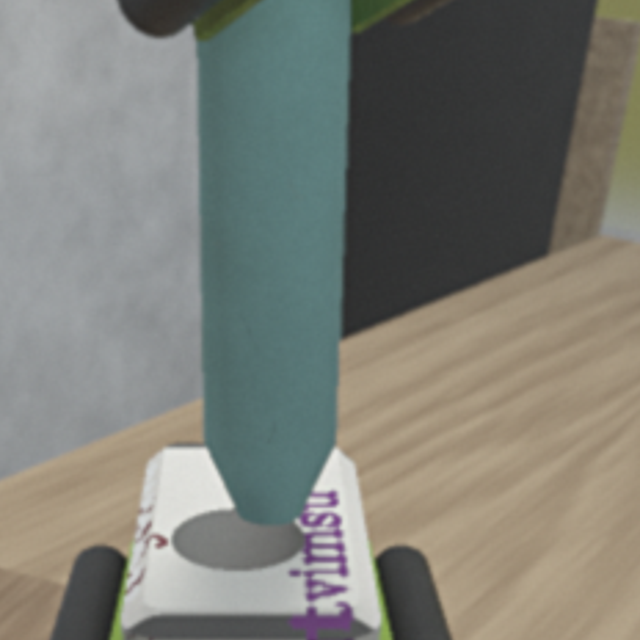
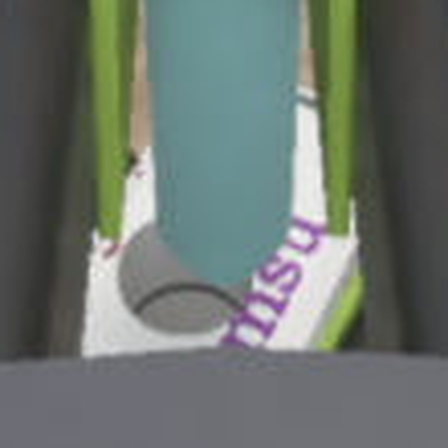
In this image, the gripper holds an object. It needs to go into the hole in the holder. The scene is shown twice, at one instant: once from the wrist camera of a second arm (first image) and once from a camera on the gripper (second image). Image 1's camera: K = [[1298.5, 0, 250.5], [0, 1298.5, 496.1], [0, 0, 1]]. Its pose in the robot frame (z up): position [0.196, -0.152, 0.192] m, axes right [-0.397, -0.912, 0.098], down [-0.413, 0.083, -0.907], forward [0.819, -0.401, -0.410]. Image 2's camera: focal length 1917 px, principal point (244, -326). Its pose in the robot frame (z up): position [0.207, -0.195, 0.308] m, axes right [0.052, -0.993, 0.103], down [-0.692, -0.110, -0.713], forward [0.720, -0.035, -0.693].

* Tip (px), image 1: (269, 510)
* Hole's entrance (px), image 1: (238, 538)
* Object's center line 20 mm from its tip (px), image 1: (270, 322)
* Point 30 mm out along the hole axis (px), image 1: (236, 244)
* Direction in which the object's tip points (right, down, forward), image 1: [0.00, 0.90, 0.44]
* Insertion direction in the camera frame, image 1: [0.00, 0.90, 0.44]
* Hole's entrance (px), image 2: (184, 272)
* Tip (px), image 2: (224, 255)
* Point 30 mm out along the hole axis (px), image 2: (178, 95)
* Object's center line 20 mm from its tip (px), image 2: (223, 140)
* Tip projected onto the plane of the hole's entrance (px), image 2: (224, 265)
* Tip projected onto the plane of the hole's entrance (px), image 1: (269, 527)
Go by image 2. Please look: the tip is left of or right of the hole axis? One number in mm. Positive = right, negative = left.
4
